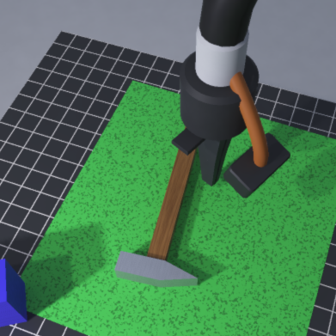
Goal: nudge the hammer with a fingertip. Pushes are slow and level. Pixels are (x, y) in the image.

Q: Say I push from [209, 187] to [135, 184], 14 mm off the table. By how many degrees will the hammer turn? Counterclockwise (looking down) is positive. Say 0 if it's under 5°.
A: 35
